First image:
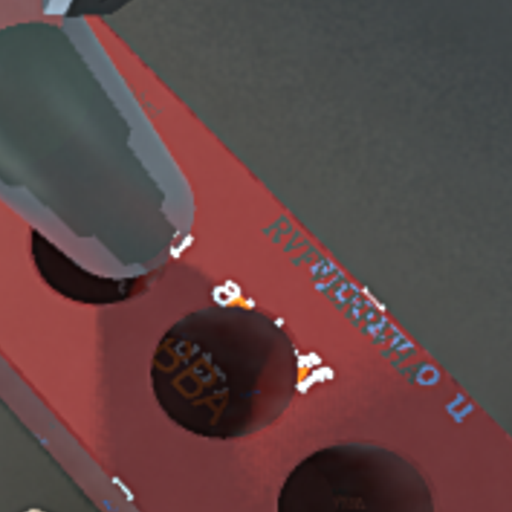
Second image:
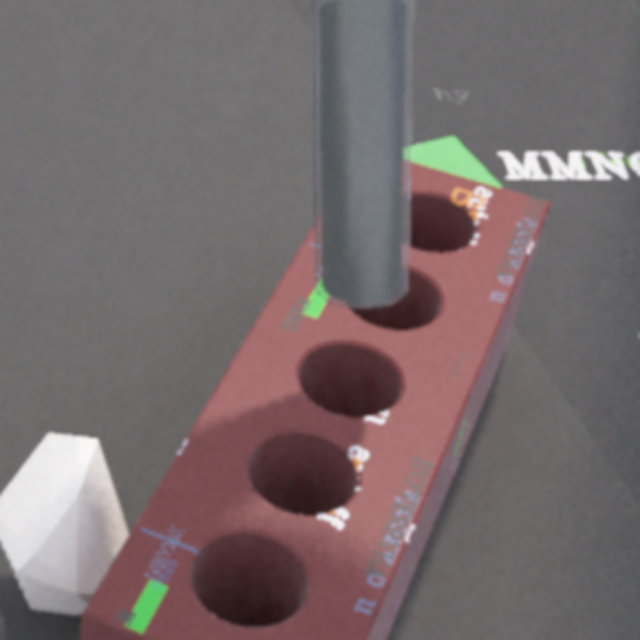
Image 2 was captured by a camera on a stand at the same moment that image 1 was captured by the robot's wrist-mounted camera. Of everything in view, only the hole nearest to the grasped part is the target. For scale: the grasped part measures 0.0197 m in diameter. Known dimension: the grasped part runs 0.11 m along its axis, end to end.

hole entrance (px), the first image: (101, 239)
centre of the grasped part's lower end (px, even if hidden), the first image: (126, 217)
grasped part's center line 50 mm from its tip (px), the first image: (43, 124)
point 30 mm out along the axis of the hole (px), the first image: (129, 199)
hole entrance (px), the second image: (350, 377)
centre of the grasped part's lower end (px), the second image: (361, 292)
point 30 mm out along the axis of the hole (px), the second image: (372, 279)
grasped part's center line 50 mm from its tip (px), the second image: (362, 63)
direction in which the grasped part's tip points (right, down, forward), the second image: [0.08, 0.90, 0.43]
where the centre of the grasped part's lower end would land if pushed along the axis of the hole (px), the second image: (342, 380)
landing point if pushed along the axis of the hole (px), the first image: (101, 250)

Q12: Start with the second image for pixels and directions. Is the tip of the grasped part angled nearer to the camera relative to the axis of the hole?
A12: yes

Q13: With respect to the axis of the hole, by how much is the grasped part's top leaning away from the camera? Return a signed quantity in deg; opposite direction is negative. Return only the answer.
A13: +16.7

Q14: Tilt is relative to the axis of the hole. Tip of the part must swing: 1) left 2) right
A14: 1

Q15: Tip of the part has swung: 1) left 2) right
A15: 2

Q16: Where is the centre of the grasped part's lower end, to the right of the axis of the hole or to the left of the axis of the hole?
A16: left

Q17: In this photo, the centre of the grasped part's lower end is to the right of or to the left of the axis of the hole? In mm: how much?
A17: left, 2 mm
